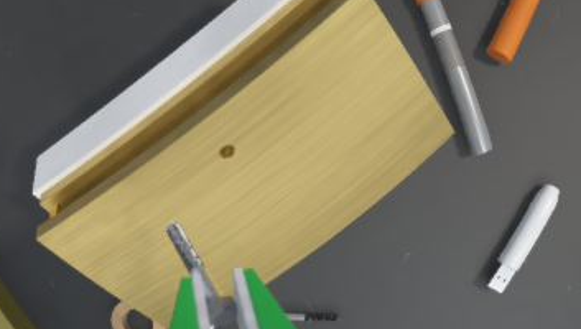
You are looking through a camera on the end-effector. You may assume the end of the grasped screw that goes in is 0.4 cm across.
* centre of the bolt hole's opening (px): [227, 152]
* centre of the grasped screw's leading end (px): [173, 227]
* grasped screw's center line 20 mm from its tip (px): [205, 283]
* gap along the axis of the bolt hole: 32.1 mm
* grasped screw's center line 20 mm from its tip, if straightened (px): [187, 285]
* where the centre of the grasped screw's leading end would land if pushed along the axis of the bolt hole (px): [156, 158]
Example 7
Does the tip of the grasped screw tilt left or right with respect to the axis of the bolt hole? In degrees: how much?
10° left
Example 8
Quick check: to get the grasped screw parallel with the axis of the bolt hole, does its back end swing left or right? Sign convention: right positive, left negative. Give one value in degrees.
-10
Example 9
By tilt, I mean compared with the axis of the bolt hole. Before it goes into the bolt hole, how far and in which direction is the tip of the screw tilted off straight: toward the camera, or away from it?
5° toward the camera
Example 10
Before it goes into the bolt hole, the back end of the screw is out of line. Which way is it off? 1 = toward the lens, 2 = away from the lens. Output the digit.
2
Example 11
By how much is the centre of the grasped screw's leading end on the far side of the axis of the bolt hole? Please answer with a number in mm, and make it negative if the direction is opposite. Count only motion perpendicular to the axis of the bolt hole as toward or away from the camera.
-6.2
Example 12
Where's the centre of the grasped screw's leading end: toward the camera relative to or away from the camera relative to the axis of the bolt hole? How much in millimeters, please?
6.2 mm toward
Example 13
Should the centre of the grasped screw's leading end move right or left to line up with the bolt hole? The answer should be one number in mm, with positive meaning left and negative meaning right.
-20.5
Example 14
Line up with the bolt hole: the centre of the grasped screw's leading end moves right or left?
right
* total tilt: 11°
